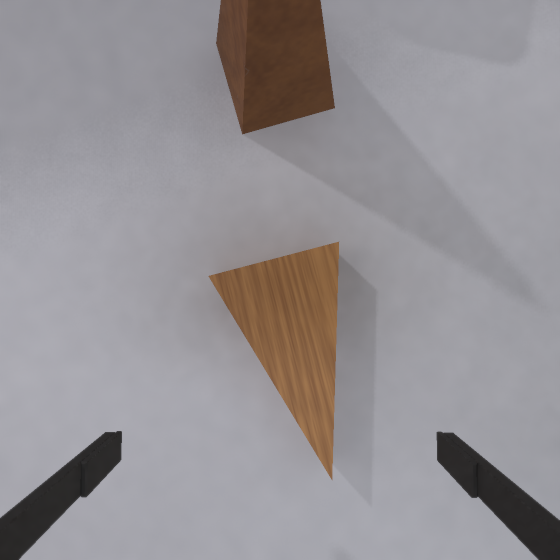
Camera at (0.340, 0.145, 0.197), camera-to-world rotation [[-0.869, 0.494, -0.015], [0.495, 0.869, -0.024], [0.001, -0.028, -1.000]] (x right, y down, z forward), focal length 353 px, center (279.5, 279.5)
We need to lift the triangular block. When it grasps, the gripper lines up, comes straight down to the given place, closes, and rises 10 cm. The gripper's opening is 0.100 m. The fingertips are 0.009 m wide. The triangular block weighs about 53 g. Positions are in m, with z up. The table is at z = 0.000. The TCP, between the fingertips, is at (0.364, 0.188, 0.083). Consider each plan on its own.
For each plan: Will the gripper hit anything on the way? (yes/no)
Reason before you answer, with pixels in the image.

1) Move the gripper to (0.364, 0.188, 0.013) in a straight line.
Path of the gripper's tip: (279, 445) to (279, 386)
Height above the table: 0.083 m to 0.013 m
Nothing is in the way.
Answer: no

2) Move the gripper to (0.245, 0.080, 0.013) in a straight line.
Path of the gripper's tip: (279, 445) to (373, 94)
Height above the table: 0.083 m to 0.013 m
After 0.160 m, a finger hits the pyramid at (261, 103).
Answer: yes
